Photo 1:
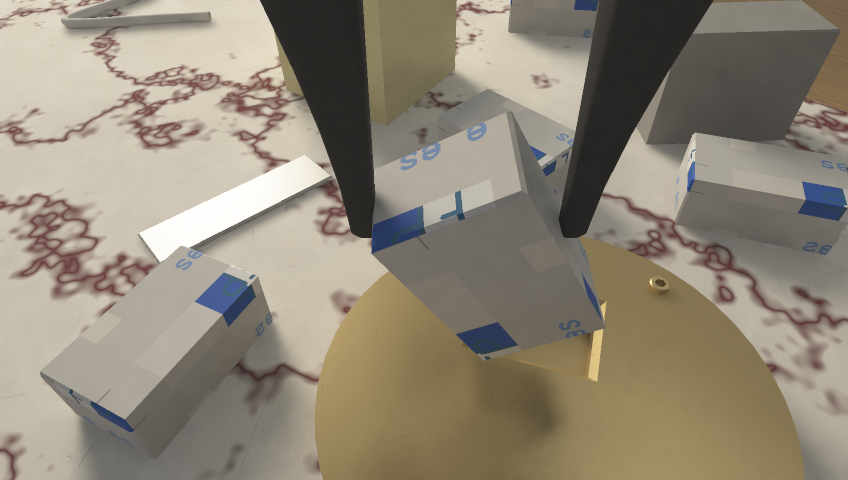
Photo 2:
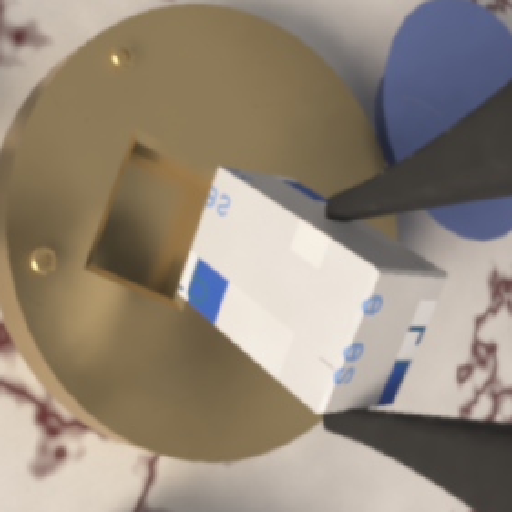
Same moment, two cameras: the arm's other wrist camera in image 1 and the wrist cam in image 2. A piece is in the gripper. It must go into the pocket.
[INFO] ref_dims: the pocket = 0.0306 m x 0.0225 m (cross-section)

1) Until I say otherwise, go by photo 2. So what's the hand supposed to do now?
Swing the piece's tail end 29° toward the top of the picture, pivoting on its tip. Twist it 18° clockwise, as seen from its tail end. Move the piece 6 mm toward the top of the picture and 8 mm nearer to the camera. Then guide it straight in.

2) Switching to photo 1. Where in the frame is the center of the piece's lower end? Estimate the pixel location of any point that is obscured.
[536, 307]

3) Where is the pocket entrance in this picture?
[536, 323]

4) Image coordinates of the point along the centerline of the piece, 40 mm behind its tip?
[462, 208]

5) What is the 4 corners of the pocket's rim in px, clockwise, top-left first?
[490, 279], [598, 304], [589, 372], [470, 342]

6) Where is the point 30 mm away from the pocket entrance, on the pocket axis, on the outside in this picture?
[553, 244]

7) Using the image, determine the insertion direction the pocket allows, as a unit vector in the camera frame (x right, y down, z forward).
[0.01, 0.71, 0.71]

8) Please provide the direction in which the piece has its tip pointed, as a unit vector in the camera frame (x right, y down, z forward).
[0.48, 0.54, 0.69]

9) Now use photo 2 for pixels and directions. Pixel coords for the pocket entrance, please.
[158, 219]

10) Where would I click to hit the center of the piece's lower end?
[233, 232]

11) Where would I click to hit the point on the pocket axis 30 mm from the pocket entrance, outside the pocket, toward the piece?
[229, 205]

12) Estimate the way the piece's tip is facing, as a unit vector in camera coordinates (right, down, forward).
[-0.65, -0.47, 0.59]

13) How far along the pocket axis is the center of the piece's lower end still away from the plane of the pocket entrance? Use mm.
18 mm

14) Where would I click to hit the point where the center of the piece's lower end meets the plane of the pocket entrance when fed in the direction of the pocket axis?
[190, 239]

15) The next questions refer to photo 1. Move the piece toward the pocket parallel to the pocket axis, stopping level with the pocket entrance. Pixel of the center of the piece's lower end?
[526, 351]

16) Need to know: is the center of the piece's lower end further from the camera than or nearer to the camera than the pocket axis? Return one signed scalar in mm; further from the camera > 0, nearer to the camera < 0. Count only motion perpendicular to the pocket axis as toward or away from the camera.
-10

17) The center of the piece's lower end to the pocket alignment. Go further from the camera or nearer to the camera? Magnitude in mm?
further, 10 mm

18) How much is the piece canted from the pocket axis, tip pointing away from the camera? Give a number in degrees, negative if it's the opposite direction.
15

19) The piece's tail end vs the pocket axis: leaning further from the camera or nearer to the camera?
nearer
